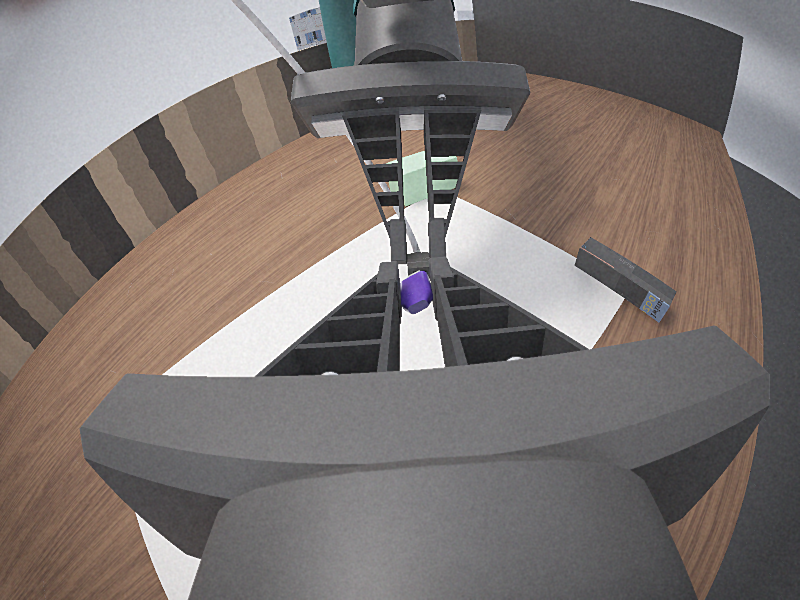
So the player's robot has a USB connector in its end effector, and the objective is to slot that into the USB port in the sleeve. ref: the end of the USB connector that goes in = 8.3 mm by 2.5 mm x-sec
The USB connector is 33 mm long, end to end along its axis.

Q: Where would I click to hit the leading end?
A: (413, 275)
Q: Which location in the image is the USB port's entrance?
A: (420, 273)
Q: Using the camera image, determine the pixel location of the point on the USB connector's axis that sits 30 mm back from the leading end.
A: (417, 303)
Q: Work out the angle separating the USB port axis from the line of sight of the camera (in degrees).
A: 22°
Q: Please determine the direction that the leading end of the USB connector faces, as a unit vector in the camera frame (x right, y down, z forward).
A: [-0.01, -0.44, 0.90]
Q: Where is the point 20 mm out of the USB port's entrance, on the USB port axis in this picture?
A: (422, 290)
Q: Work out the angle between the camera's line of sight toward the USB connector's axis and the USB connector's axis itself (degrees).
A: 22°
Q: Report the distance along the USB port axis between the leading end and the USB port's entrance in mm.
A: 2.0 mm
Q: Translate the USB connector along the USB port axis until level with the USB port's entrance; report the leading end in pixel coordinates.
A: (413, 274)
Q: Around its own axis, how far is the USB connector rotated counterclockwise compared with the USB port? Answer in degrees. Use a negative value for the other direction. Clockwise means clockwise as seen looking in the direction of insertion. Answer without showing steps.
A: 24
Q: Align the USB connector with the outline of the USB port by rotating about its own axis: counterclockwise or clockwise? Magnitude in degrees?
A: Clockwise, 24°
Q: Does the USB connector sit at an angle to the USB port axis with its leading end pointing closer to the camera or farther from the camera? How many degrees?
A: 0°
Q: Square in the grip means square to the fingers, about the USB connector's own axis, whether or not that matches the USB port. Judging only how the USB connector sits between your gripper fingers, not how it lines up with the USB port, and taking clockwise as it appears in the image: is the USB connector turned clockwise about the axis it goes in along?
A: No
